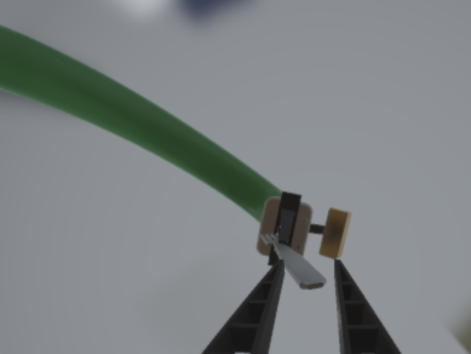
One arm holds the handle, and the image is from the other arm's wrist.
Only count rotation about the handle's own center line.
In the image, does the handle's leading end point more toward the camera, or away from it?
Toward
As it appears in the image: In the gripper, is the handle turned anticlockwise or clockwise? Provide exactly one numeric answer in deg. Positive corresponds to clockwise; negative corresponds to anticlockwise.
-16
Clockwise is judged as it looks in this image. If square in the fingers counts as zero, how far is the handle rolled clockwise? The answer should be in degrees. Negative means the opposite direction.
-16
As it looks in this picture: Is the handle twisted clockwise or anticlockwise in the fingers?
Anticlockwise
